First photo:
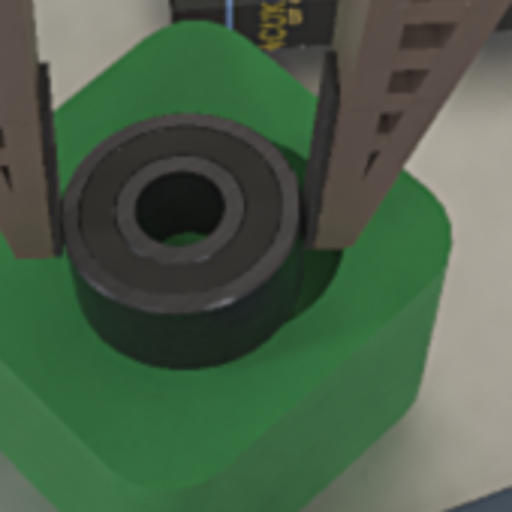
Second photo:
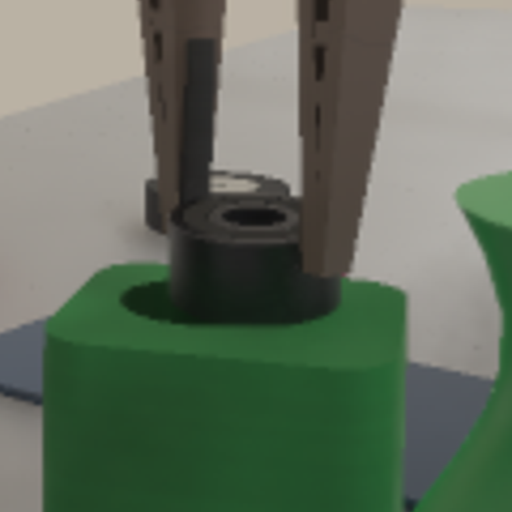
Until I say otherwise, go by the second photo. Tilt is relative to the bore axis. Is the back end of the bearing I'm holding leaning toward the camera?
Yes.

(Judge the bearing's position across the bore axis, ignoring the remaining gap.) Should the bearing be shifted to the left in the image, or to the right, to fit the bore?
It should be shifted to the left.

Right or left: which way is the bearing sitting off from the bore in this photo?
right

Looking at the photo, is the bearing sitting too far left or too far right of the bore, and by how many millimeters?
Too far right, 7.2 mm
